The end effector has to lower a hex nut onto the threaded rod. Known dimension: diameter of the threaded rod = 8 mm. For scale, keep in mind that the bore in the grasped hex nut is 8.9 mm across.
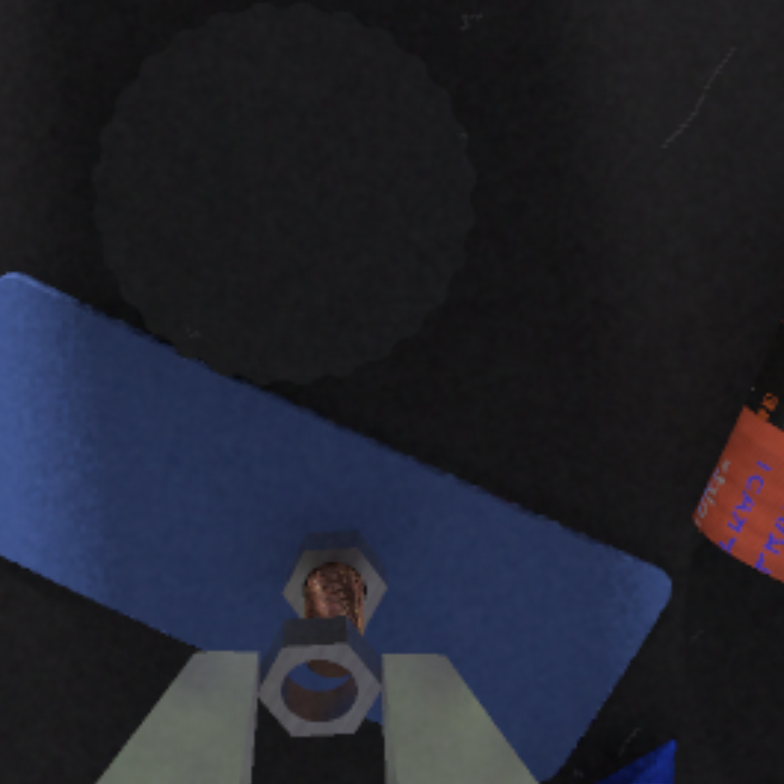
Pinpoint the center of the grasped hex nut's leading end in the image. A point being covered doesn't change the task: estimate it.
[319, 661]
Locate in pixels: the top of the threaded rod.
[333, 652]
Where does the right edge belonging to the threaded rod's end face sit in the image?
[363, 653]
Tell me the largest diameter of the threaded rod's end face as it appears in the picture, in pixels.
61 px
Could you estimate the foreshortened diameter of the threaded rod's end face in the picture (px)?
53 px
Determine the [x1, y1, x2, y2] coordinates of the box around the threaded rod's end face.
[302, 625, 363, 678]
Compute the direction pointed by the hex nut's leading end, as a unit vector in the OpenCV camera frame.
[0.00, -0.25, 0.97]
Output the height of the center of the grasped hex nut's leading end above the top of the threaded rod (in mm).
3 mm
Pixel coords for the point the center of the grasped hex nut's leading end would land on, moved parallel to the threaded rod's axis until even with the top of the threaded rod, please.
[320, 648]
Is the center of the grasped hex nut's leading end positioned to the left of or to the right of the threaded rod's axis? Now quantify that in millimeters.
Left, 2 mm
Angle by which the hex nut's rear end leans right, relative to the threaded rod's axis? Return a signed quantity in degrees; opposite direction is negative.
1
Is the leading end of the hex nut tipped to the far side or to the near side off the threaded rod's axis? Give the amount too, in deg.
Near side, 3°
